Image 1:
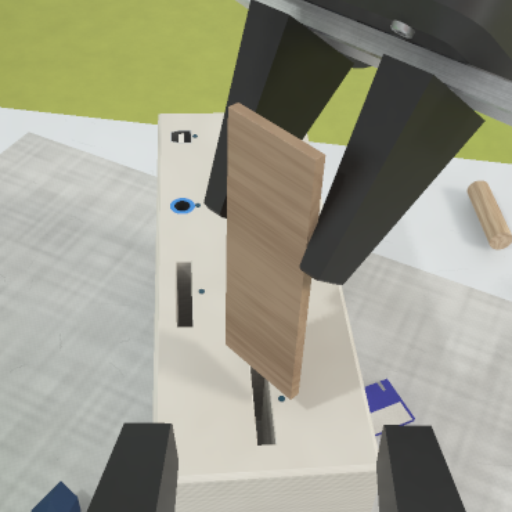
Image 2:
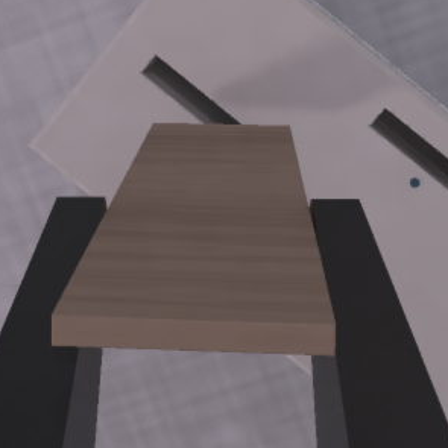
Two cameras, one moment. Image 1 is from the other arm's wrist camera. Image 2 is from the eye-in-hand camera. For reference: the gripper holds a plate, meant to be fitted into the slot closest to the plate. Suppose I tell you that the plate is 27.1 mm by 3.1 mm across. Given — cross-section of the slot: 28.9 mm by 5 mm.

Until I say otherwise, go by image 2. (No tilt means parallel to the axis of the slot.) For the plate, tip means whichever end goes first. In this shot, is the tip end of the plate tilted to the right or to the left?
It's tilted to the left.

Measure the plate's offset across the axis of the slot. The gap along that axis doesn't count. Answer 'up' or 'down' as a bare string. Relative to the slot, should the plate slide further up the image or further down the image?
up

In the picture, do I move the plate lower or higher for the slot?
Move it higher in the picture.

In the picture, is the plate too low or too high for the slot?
It's too low in the picture.

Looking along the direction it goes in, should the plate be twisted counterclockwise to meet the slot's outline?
No.

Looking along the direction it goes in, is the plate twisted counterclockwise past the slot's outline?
Yes.

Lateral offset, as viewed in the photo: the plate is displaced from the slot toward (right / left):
Right

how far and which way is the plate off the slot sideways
4.4 mm right

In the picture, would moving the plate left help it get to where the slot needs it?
Yes
